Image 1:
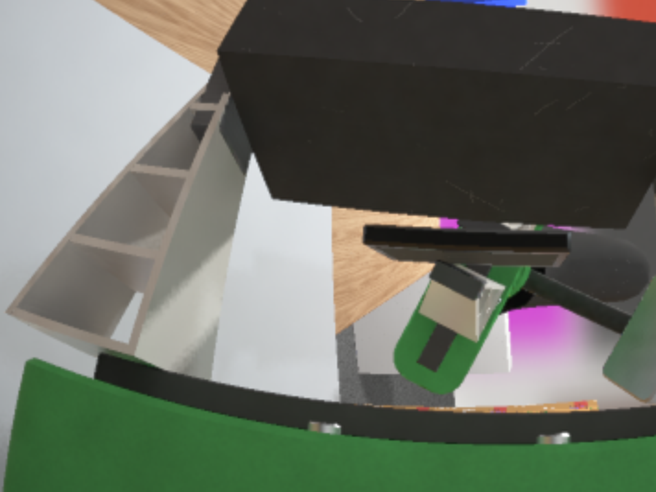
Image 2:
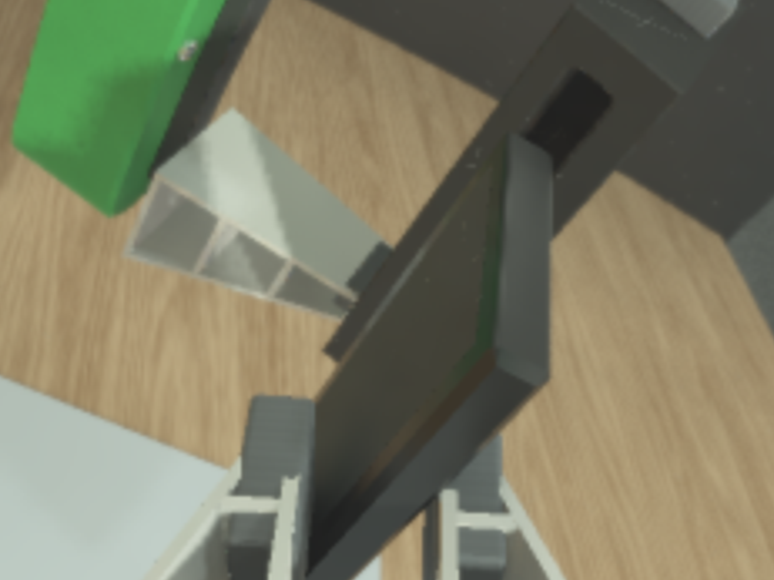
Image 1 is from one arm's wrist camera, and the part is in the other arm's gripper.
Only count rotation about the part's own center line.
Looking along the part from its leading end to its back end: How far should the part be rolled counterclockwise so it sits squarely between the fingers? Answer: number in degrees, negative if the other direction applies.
-25
